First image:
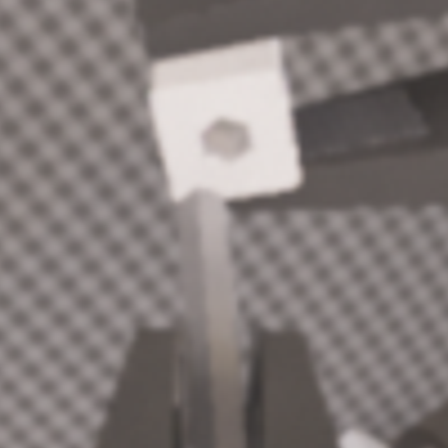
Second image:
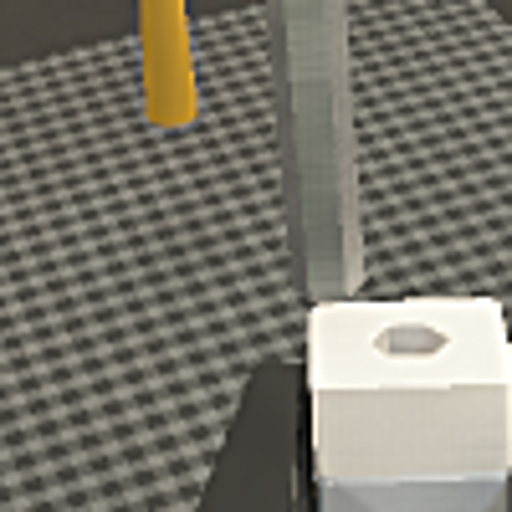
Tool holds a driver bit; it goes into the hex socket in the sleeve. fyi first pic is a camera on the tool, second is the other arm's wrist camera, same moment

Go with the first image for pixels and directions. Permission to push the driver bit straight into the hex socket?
No. Move the driver bit 3.3 mm right and 7.2 mm to the near side. Then push it straight in.
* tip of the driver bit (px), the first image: [201, 204]
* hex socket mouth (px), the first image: [226, 141]
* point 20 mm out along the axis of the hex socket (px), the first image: [231, 236]
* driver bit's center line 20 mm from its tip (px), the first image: [210, 309]
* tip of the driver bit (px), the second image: [328, 288]
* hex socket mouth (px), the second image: [408, 338]
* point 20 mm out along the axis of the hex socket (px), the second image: [404, 114]
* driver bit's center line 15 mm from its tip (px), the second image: [315, 125]
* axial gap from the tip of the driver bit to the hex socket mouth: 3.0 mm
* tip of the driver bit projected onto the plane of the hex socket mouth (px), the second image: [329, 319]
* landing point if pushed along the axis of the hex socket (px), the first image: [201, 191]
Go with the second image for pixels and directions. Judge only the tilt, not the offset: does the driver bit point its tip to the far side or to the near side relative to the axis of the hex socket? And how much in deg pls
1° to the far side
